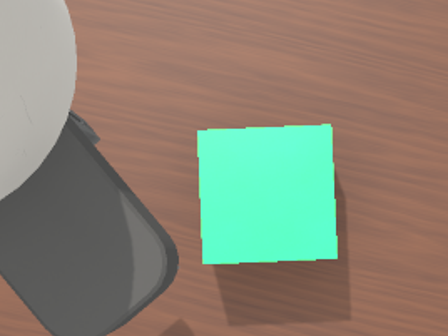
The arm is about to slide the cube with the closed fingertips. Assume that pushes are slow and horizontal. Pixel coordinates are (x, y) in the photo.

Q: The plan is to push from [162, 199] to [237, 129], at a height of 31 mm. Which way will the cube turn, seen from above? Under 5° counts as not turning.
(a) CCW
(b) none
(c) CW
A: c
